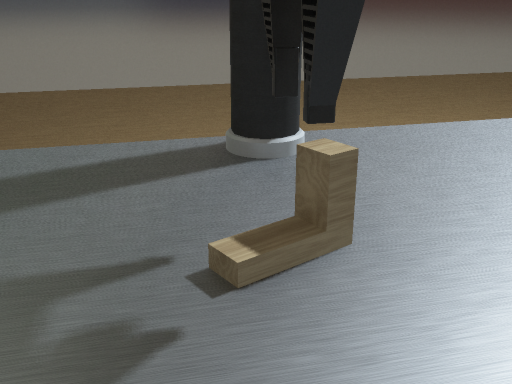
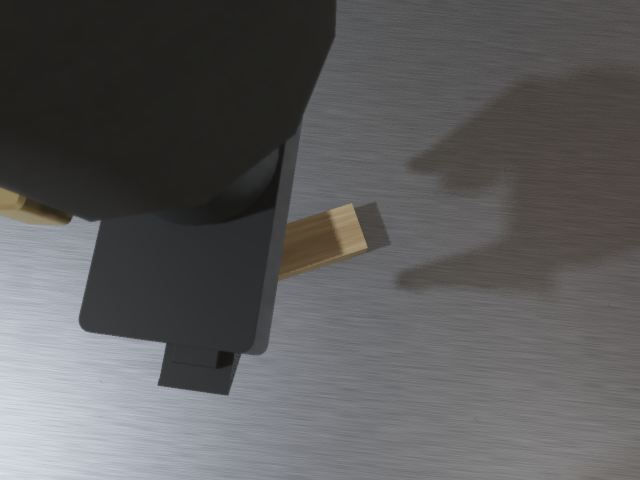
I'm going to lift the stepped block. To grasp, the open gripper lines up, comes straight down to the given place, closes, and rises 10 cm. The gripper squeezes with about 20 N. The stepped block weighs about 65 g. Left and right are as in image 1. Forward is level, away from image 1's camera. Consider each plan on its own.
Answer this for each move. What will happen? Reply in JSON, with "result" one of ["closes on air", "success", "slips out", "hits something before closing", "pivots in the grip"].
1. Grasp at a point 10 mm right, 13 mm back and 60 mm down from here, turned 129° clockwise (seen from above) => {"result": "slips out"}
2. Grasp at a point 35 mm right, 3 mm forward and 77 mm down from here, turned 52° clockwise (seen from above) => {"result": "success"}
